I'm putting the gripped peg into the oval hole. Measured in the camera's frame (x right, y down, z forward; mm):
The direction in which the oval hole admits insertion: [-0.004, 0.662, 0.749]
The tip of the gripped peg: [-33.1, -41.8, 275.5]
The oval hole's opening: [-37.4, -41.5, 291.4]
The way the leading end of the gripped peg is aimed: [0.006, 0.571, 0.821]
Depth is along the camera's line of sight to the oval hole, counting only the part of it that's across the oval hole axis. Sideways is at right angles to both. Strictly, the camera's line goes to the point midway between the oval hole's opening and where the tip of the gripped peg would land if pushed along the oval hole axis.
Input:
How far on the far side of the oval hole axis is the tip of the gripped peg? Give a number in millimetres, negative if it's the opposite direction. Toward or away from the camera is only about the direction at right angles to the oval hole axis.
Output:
-11
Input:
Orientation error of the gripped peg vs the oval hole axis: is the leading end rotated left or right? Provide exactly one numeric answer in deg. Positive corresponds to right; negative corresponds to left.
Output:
+2
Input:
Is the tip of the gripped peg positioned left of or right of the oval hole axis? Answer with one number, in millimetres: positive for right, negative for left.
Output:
+3
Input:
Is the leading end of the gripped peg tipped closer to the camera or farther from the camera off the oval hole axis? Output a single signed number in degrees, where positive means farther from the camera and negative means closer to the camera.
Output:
+6
